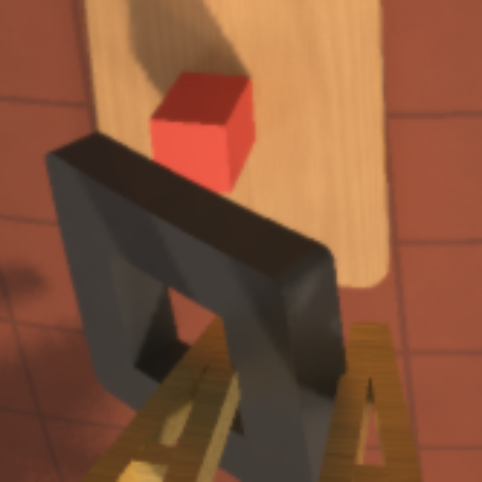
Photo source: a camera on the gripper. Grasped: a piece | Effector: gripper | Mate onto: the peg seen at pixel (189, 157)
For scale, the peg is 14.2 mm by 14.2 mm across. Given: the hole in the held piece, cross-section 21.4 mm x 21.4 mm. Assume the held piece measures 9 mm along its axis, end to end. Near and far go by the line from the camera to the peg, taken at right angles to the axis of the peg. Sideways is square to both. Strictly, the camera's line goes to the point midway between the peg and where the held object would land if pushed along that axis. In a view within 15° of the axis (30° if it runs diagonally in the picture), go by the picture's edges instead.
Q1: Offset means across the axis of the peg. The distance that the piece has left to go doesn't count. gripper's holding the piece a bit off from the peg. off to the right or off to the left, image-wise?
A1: to the right
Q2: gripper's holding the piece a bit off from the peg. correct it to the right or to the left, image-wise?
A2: to the left
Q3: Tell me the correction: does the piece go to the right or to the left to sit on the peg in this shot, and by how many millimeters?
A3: To the left, 14.6 millimeters
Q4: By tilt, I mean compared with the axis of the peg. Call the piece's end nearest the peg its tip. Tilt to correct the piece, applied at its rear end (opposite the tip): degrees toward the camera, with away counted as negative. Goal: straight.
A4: 19°
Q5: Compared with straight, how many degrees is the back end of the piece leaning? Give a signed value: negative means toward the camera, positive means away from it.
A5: +19°
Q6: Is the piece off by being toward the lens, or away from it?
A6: Toward the lens, 13.0 mm.
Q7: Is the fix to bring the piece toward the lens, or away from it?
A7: Away from the lens, 13.0 mm.
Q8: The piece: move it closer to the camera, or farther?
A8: Farther
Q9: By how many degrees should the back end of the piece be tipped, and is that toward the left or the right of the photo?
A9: 28°, toward the right.
